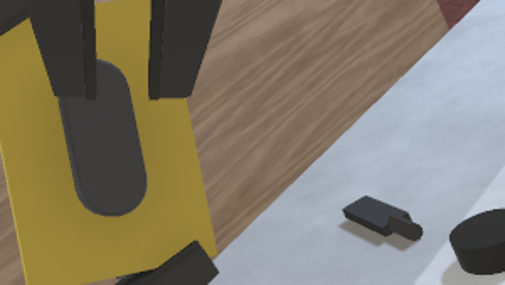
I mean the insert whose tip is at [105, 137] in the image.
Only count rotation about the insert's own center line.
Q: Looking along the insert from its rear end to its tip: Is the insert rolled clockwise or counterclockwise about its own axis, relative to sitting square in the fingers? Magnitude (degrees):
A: counterclockwise, 24 degrees
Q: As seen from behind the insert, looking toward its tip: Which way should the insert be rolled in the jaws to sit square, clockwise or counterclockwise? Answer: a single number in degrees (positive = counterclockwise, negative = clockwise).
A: -24
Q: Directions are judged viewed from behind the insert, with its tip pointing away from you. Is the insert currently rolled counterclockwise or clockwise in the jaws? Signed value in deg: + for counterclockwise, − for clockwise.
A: +24
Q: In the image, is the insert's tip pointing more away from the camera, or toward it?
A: toward
